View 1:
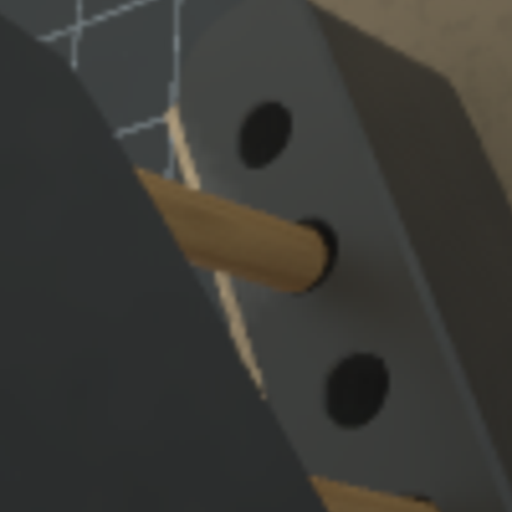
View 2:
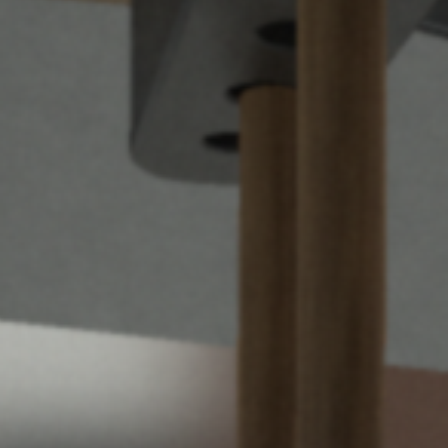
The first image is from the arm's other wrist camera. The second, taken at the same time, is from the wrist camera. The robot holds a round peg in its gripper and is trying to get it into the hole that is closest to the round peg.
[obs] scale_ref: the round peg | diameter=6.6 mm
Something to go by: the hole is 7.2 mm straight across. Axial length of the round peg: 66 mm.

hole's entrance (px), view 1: [305, 255]
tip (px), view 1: [296, 260]
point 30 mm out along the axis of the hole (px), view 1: [84, 162]
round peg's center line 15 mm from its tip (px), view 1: [199, 228]
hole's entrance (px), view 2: [265, 95]
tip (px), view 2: [274, 100]
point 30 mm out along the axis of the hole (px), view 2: [264, 414]
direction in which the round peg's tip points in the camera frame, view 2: [0.00, -0.99, 0.13]
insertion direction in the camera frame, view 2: [0.00, -1.00, 0.03]
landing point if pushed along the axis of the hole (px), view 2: [274, 95]
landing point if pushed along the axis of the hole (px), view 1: [299, 261]
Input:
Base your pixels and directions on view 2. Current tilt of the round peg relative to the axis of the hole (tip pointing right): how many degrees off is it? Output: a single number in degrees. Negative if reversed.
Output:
0
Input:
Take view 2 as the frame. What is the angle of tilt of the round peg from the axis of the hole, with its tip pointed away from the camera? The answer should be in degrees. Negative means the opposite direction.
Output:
6
